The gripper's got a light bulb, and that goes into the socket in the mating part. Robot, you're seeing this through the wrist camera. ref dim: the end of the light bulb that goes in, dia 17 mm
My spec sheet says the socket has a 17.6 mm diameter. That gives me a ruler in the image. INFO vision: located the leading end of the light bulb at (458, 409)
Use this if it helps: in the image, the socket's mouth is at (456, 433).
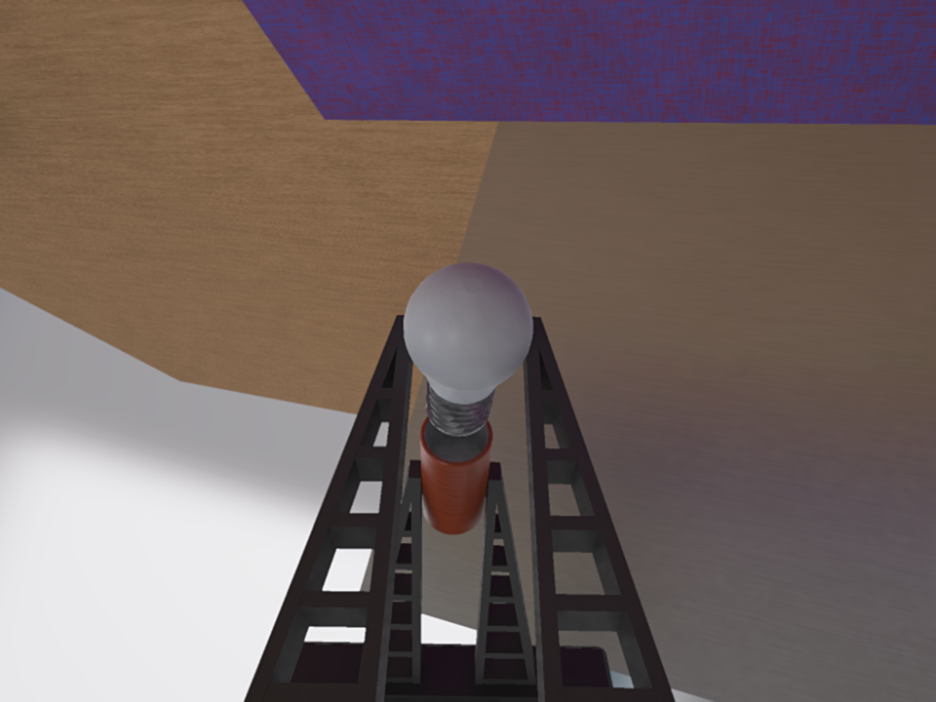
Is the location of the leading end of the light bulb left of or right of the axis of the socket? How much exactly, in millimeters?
0 mm
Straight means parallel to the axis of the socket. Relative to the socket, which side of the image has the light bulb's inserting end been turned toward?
Left
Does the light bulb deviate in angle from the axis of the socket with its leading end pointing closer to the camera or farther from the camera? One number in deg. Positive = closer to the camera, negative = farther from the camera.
-3
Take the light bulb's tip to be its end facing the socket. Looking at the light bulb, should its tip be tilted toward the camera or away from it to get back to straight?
toward
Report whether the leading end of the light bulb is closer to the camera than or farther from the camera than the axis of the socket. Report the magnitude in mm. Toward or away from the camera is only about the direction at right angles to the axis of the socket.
Closer, 1 mm
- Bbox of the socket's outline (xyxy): [424, 407, 488, 461]
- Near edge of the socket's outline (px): (455, 461)
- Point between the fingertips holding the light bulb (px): (468, 328)
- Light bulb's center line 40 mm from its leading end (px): (470, 313)
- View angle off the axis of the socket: 31°
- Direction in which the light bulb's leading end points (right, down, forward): [-0.08, 0.57, 0.82]
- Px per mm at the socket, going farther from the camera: 3.1
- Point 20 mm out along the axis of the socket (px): (458, 392)
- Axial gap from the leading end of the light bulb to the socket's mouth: 13 mm
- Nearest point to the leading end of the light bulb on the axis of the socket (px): (457, 407)
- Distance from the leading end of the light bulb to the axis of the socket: 1 mm
